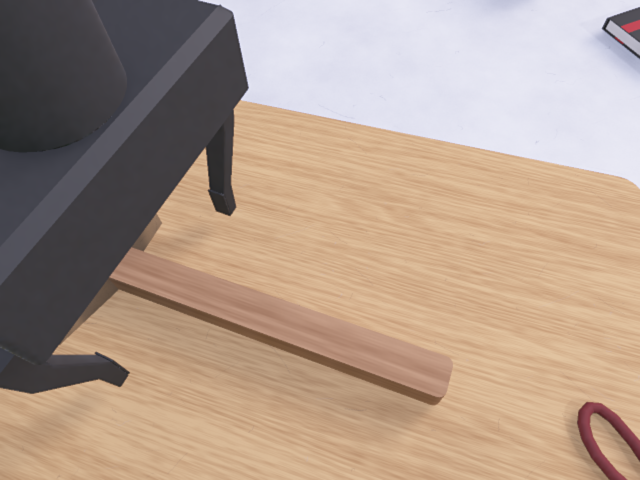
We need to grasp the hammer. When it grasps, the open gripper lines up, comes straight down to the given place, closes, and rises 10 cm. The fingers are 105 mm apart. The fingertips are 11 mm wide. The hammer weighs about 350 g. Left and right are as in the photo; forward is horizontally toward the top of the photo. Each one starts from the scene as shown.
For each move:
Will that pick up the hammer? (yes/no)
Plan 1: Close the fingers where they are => yes
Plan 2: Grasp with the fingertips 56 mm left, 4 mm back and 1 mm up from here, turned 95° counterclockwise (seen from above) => yes
